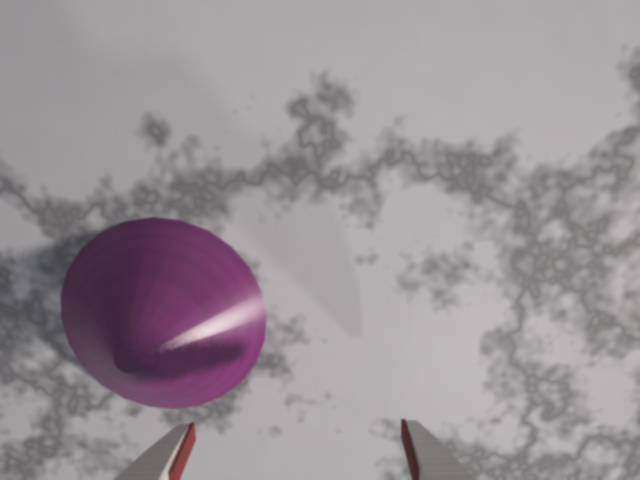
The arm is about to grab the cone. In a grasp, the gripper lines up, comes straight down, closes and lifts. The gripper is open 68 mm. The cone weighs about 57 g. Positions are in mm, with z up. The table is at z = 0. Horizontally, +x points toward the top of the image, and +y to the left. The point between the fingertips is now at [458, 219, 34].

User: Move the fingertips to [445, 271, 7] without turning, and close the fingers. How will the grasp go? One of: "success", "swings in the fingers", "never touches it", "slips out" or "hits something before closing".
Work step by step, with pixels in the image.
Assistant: Open fingertips: [83, 412] and [254, 410]
Their height above the table: 7 mm
Way in: clear.
Between the pads: nothing. They close 1 mm short of it.
Answer: never touches it

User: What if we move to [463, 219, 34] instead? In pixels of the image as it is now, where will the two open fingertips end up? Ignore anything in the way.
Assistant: [194, 417] and [401, 413]

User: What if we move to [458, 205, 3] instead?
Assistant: [250, 379] and [420, 377]

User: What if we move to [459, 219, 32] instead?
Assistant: [197, 421] and [399, 418]

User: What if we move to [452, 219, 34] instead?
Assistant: [196, 444] and [400, 441]
